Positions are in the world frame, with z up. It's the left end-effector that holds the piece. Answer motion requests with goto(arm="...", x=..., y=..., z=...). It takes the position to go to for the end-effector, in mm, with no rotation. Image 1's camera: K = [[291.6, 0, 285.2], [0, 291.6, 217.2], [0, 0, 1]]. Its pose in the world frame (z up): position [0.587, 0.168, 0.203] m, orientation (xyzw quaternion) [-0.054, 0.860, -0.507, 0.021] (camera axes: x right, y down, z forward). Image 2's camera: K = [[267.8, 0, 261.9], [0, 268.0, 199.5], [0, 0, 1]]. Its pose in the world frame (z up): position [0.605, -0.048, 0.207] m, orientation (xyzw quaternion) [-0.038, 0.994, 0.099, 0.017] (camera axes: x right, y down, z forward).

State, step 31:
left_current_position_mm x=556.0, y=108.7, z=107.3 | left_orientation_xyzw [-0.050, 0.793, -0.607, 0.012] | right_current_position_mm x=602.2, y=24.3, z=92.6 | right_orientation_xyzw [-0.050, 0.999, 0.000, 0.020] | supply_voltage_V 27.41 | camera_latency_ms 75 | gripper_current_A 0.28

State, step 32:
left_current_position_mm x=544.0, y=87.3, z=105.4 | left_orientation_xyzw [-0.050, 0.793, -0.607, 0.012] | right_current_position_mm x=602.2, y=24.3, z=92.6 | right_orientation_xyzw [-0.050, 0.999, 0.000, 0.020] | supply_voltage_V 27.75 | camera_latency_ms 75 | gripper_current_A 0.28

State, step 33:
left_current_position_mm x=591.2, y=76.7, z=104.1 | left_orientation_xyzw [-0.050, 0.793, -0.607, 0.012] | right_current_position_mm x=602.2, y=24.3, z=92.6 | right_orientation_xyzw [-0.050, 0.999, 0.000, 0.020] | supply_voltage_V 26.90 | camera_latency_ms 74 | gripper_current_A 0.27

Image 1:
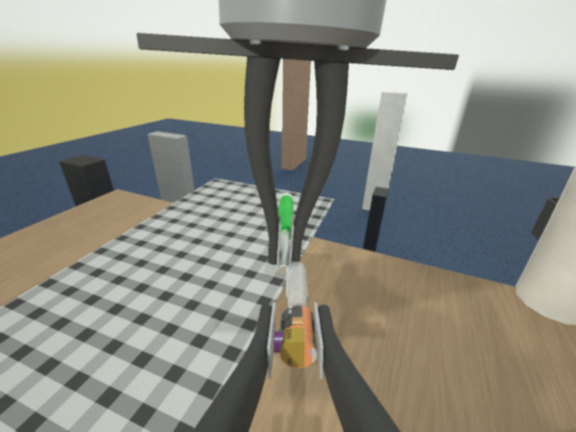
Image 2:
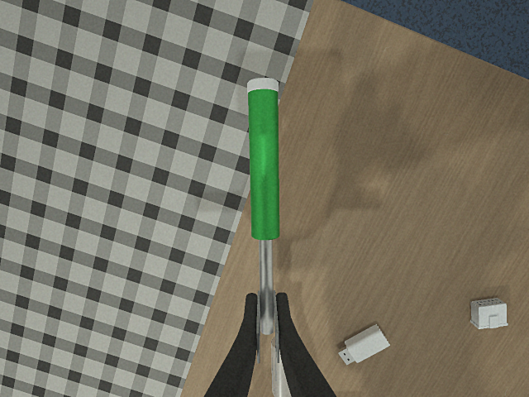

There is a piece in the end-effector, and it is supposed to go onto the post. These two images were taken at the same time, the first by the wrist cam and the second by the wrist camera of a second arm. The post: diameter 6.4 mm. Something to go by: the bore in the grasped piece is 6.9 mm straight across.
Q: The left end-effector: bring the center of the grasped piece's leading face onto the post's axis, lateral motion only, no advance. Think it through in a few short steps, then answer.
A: Now at x=591.2, y=76.7, z=104.1
Move by x=7.0, y=0.9, z=-2.8
x: 591.2 + 7.0 = 598.2
y: 76.7 + 0.9 = 77.6
z: 104.1 - 2.8 = 101.3
Answer: goto(arm="left", x=598.2, y=77.6, z=101.3)
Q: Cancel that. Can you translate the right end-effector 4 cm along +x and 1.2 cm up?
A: goto(arm="right", x=642.2, y=24.3, z=104.6)
